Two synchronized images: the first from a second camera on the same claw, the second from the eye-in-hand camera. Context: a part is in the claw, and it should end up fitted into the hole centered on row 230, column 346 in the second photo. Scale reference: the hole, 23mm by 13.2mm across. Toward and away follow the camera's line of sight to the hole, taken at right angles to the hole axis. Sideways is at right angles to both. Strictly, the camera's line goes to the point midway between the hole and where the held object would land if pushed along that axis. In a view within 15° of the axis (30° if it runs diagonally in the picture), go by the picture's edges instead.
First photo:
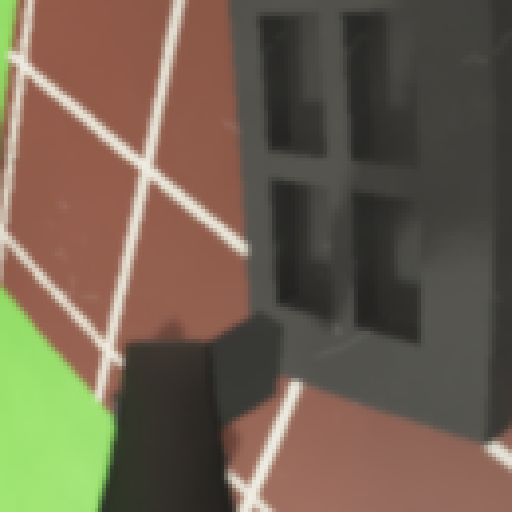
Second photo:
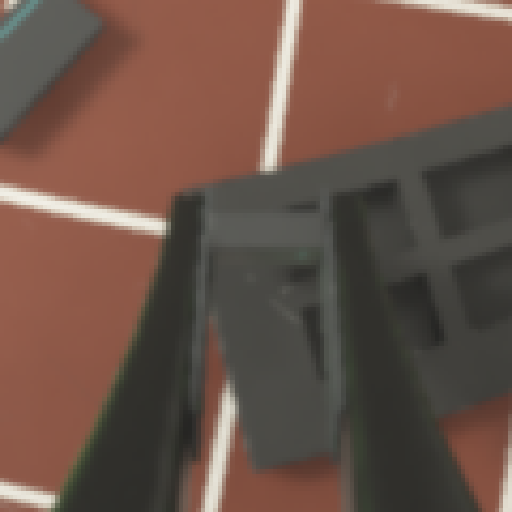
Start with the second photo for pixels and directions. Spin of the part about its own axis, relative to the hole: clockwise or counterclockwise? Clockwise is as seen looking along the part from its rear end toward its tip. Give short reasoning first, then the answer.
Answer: Across its tip, its midline runs from (218,248) to (312,248)
Matched to the hole, that would run from (219,260) to (310,236)
So it's rolled about 15° clockwise
So: clockwise
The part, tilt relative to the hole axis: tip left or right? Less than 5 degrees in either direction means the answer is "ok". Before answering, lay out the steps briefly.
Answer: Tip at (265,248)
30 mm back along its center line: (267,231)
If it were straight, that would be at (295,224)
The difference has a component of 28.0 px left
At about 7.54 px/mm, that's 28.0 / 7.54 = 3.7 mm
Its rear end leans asin(3.7 / 30) = 7° that way, so its tip points right
So: right
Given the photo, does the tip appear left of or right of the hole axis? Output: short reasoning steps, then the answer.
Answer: Tip at (265,248), hole at (346,230)
Gap along the axis ≈ 8.6 mm
Pushed straight in, it lands at (259,254)
Its miss has a component of 87.8 px left
Scale that way ≈ 5.79 px/mm
Offset = 87.8 / 5.79 = 15.2 mm
So: left
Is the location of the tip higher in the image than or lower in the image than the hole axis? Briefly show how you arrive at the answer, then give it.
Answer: Tip at (265,248), hole at (346,230)
Gap along the axis ≈ 8.6 mm
Pushed straight in, it lands at (259,254)
Its miss has a component of 22.8 px down in the image
Scale that way ≈ 5.66 px/mm
Offset = 22.8 / 5.66 = 4.0 mm
So: lower
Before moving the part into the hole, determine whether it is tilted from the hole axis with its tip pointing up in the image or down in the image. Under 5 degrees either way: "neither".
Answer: neither
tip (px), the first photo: (270,352)
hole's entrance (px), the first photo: (301,249)
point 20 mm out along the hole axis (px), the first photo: (211,283)
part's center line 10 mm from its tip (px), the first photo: (226,379)
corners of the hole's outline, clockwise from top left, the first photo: (269,177), (328,187), (333,321), (275,304)
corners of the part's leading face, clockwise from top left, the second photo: (218,232), (312,232), (312,264), (218,264)
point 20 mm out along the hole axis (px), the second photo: (373,213)
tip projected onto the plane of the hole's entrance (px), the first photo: (305,335)
